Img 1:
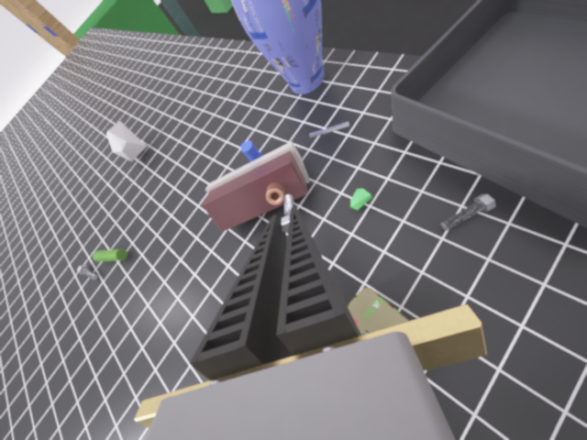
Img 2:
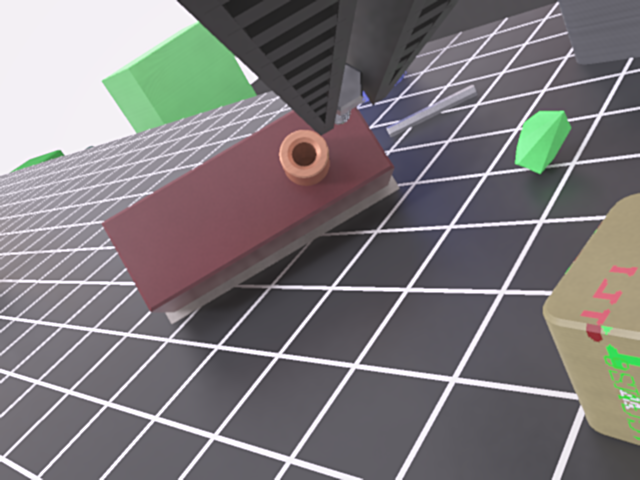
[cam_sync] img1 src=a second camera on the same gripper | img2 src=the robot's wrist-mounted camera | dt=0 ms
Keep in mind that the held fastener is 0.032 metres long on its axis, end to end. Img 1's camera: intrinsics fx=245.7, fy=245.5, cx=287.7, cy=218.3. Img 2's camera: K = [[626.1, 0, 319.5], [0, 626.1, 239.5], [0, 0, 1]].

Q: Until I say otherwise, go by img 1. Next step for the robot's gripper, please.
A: Tilt the held fastener's tail end 7.4° toward the viewer, pivoting on its leading end. Shift the held fastener 9.8 mm to the left and 6.9 mm away from the viewer. Then push it straight in.
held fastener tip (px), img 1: [288, 197]
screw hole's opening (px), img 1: [274, 197]
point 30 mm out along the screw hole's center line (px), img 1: [272, 218]
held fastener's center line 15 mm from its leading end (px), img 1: [288, 211]
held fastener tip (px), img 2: [338, 113]
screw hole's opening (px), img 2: [304, 153]
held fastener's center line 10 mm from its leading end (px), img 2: [339, 105]
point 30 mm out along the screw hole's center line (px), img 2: [296, 120]
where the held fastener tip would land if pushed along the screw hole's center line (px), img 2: [339, 128]
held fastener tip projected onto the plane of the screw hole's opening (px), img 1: [288, 189]
